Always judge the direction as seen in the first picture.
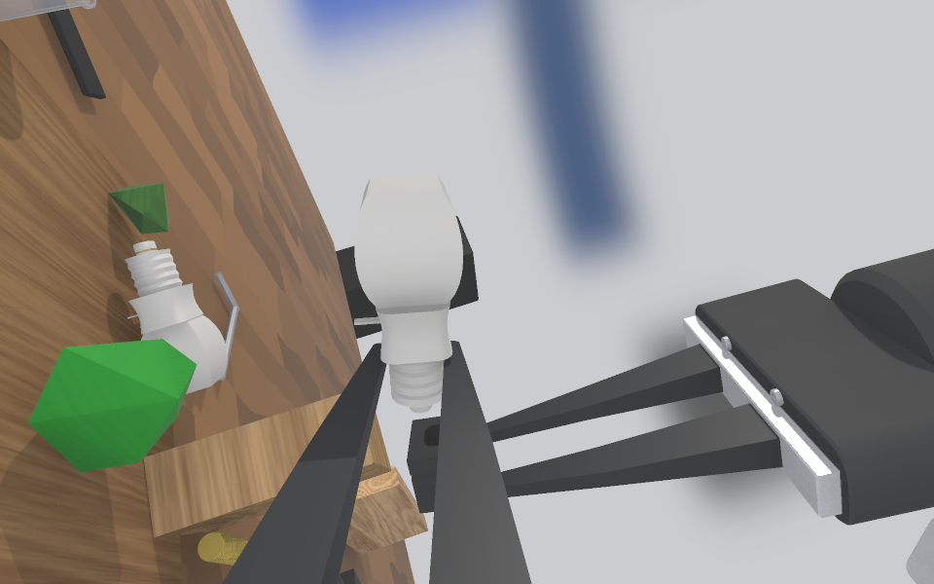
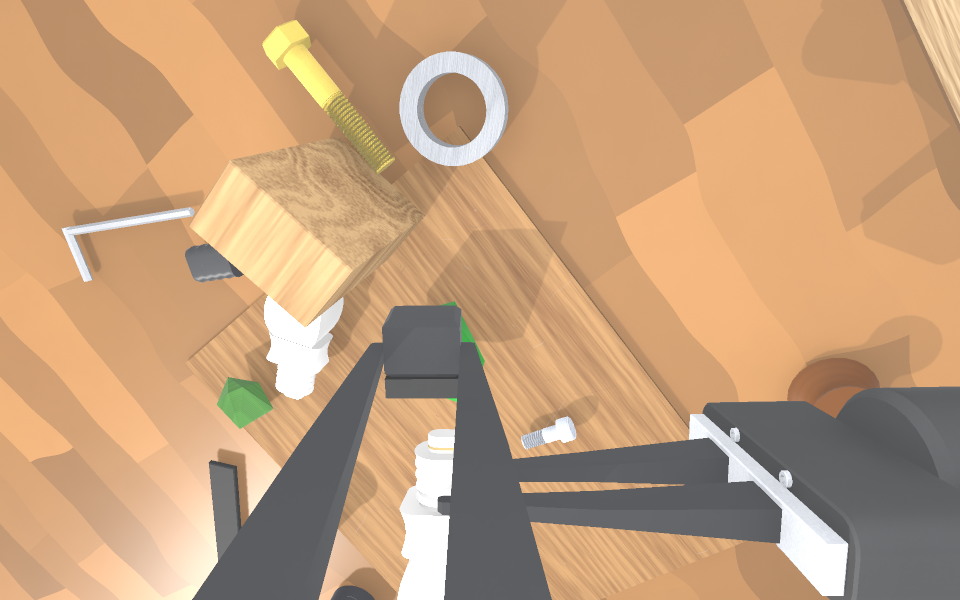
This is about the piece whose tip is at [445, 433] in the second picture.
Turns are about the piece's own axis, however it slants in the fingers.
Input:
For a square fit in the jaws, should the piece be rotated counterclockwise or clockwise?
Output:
Clockwise
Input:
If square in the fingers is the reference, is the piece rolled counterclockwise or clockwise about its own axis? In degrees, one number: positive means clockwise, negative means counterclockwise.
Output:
-6
